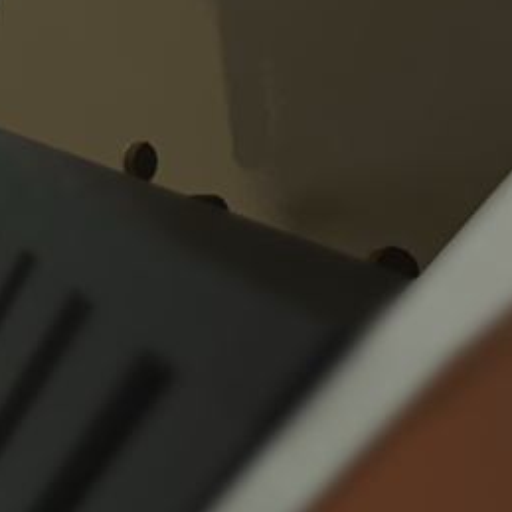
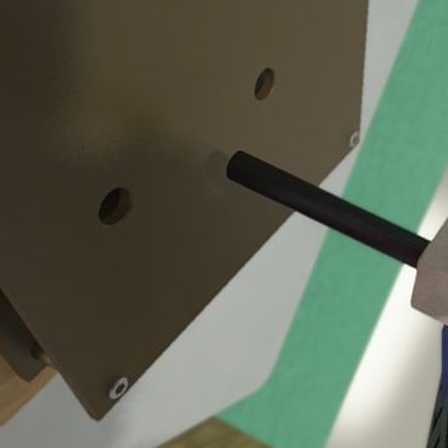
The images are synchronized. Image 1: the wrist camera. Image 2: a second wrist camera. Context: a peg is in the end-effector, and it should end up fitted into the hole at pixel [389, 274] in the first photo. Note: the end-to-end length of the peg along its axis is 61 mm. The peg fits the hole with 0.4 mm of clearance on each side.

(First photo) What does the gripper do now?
Move the peg 7.5 mm toward the bottom of the picture and 15.4 mm to the near side. Then push it straight in.
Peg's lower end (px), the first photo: (211, 216)
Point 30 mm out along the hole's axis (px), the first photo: (194, 289)
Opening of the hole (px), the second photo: (116, 207)
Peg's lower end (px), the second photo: (236, 165)
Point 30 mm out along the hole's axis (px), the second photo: (290, 295)
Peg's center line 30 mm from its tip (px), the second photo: (399, 243)
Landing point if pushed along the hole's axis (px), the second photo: (193, 144)
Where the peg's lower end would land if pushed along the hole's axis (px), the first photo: (258, 214)
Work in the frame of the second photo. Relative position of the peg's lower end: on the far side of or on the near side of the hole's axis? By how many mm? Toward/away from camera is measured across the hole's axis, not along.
Far side, 9.8 mm
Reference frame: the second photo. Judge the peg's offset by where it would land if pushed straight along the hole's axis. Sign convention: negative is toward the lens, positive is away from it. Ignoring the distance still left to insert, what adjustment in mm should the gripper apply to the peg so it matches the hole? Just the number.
-9.8
